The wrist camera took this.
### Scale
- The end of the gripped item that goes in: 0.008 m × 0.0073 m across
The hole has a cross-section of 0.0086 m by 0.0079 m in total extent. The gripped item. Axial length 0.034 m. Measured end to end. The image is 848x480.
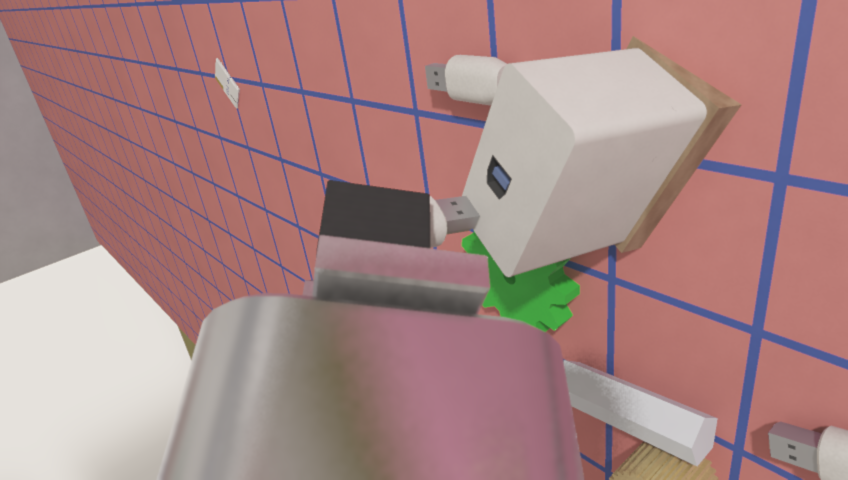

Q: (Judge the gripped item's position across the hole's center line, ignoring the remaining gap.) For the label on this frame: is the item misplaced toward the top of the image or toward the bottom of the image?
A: Bottom

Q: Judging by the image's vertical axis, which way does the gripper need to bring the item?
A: Up

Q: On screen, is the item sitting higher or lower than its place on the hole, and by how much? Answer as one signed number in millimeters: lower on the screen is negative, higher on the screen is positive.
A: -7.5 mm

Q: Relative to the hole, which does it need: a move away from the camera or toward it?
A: toward

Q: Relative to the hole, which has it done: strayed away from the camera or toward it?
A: away

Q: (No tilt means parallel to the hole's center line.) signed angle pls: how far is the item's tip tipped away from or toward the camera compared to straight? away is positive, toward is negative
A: +5°

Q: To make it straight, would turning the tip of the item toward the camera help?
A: Yes

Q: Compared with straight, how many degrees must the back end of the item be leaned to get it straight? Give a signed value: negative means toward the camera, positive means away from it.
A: +5°

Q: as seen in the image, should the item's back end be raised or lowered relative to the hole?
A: it should be lowered.

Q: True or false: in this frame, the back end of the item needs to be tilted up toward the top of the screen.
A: False
